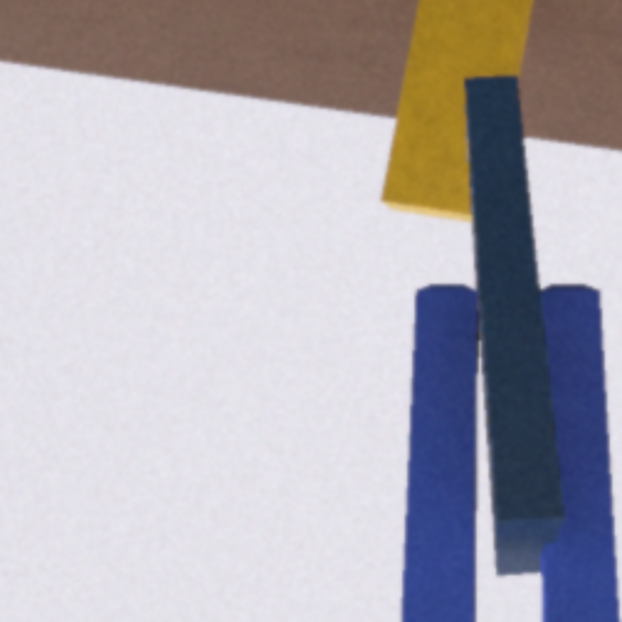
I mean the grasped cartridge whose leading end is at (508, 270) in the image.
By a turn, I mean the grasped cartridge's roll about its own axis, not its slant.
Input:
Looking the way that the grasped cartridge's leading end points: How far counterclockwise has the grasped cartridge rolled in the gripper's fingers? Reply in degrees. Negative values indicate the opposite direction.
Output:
-4.2
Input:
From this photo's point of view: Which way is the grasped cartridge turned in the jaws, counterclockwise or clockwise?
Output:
Counterclockwise
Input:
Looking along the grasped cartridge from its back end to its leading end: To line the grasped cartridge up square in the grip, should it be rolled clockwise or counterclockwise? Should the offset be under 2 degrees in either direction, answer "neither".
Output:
Counterclockwise
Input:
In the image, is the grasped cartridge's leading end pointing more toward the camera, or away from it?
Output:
Toward
